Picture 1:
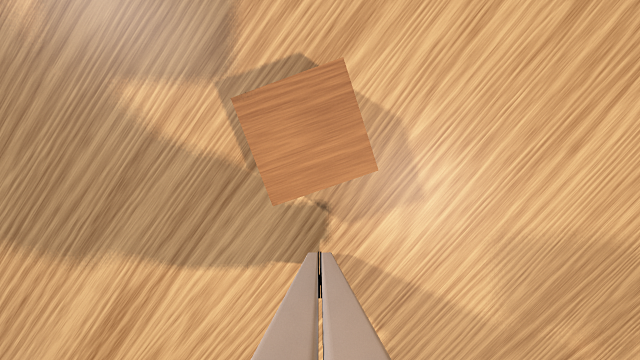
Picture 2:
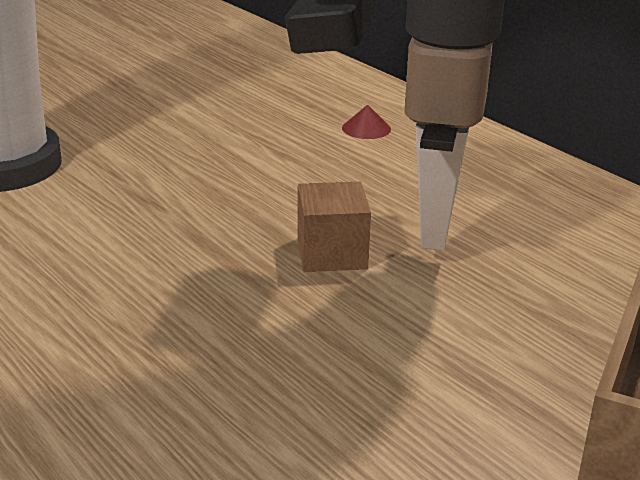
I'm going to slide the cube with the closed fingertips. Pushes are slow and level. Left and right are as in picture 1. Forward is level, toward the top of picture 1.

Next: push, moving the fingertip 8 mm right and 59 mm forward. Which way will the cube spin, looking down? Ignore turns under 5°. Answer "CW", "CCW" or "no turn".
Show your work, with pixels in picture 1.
The push goes from [319, 265] to [337, 150].
In picture 1, it goes mostly up.
The center of mass is at [308, 133].
The push's line passes right of the center of mass.
Pushing up, right of the center of mass, turns it counterclockwise.
Answer: CCW

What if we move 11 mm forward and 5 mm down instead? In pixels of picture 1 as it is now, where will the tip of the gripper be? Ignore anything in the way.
[319, 241]

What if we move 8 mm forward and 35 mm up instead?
[320, 289]

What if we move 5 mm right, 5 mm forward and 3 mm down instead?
[329, 253]

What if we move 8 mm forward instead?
[319, 250]

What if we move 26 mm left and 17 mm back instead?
[271, 295]
